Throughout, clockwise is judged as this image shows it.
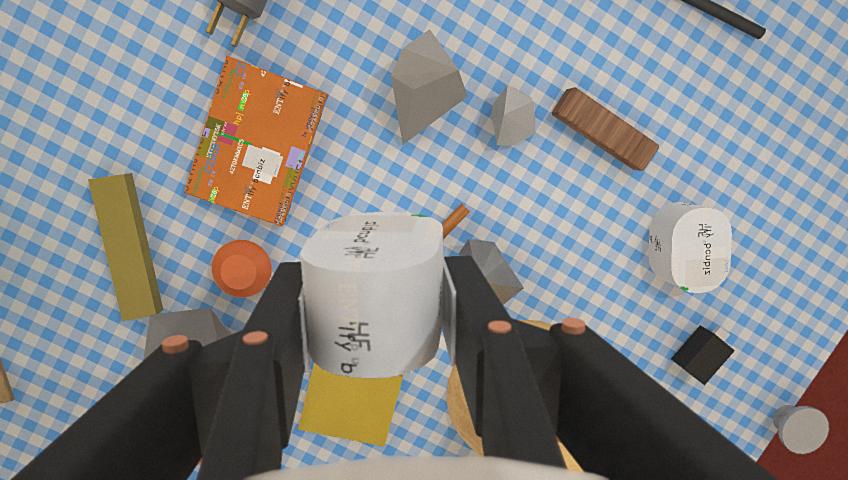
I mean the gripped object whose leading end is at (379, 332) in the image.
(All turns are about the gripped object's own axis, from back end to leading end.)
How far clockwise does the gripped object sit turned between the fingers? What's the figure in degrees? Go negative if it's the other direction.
11
